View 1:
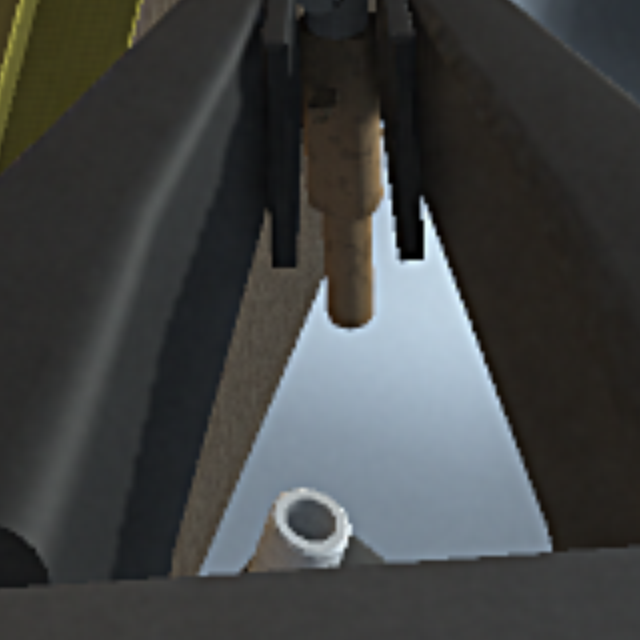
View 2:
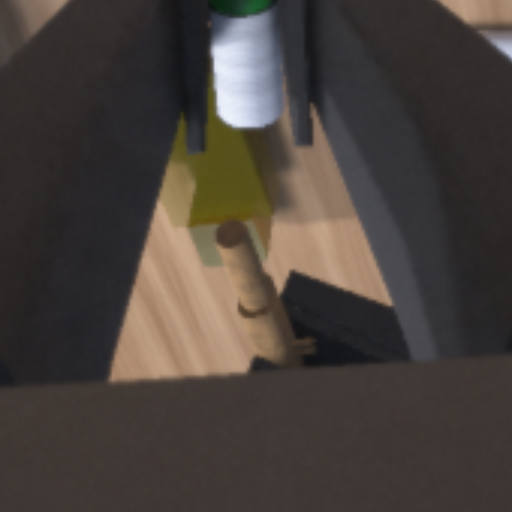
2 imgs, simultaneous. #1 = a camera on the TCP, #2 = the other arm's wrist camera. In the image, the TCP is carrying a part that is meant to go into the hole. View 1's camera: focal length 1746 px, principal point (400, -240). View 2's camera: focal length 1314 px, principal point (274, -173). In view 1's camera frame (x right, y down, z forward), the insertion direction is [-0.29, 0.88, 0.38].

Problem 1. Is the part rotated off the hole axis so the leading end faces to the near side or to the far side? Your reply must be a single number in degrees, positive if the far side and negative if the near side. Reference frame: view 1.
7.2
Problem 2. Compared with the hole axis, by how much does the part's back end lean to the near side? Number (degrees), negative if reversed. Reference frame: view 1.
7.2
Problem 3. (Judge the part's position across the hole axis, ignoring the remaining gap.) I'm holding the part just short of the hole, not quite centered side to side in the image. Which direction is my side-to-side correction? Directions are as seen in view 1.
Rightward.
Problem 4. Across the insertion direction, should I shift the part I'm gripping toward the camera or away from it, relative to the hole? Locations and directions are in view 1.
I should shift it toward the camera.
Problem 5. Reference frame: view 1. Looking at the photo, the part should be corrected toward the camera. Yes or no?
Yes
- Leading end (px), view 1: (350, 312)
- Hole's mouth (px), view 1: (310, 519)
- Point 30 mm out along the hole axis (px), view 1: (392, 304)
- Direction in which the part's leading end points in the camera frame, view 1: [0.02, 0.90, 0.44]
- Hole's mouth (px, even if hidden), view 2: (251, 110)
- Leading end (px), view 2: (230, 233)
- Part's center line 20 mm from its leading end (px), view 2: (262, 313)
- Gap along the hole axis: 22.9 mm
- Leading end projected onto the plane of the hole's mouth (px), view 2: (218, 93)
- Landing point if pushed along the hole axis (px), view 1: (292, 471)
